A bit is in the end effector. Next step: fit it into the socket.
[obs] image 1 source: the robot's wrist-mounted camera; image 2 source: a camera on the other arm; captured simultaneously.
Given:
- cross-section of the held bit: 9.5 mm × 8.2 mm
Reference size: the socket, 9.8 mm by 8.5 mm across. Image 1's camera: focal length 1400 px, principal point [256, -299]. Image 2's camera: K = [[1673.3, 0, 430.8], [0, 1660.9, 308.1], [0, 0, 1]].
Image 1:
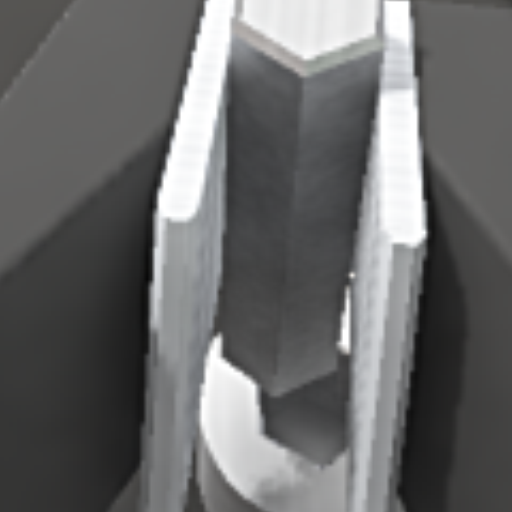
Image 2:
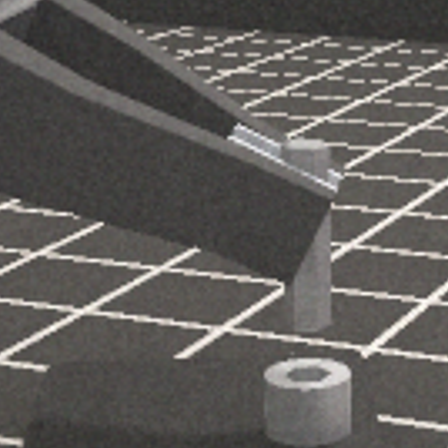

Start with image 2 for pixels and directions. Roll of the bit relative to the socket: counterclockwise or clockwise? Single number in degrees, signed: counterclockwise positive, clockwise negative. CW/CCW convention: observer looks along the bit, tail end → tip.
-9

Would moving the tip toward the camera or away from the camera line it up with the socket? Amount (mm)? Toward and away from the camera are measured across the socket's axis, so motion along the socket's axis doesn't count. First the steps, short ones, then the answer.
Image 2: tip at [308, 325], socket at [307, 373]
Image 1: tip at [279, 333], socket at [316, 397]
Let g be the gap along the axis, d the offset away from image 2's camera, and s the offset to the right in image 2
s ≈ 0.5 mm
In image 2 it looks 9.8 mm out along the axis: 0.94 g + 0.35 d = 9.8
In image 1 it looks -3.2 mm across the axis (right is positive): -0.98 d - 0.2 s = -3.2
Solving: g = 9.2 mm, d = 3.2 mm
Answer: 3.2 mm toward
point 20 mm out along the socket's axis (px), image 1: [334, 264]
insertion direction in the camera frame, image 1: [-0.03, 0.76, 0.65]
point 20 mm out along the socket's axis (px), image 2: [305, 281]
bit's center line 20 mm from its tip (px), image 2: [306, 232]
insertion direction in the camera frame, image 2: [0.00, 0.95, 0.32]
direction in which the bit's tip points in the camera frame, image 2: [0.00, 0.95, 0.32]
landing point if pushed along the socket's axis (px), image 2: [309, 368]
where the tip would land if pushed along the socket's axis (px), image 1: [274, 391]

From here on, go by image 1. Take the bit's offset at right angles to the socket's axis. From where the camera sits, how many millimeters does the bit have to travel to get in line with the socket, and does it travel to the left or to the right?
3.2 mm, to the right

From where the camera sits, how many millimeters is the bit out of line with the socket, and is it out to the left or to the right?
3.2 mm, to the left

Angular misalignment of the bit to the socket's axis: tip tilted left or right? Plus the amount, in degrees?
0 degrees
